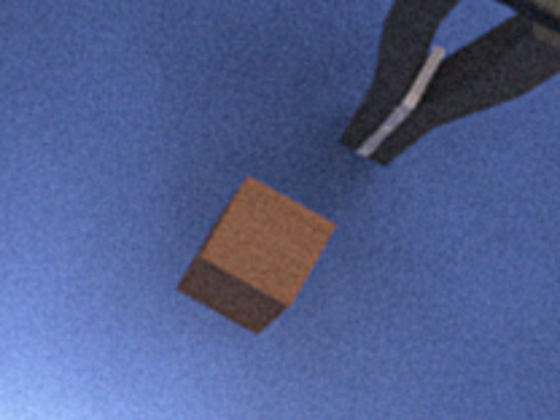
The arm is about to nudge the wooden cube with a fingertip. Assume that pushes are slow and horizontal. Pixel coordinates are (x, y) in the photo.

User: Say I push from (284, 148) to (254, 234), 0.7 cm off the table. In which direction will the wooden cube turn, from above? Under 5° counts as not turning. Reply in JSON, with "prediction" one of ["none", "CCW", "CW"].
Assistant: {"prediction": "none"}
